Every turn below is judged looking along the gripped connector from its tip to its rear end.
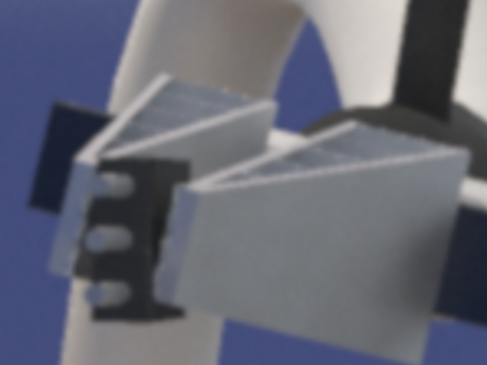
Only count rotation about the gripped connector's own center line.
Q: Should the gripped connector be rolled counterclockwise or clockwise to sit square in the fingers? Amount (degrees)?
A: clockwise, 13°

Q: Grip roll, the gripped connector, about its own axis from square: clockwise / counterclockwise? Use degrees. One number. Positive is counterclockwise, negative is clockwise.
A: 13
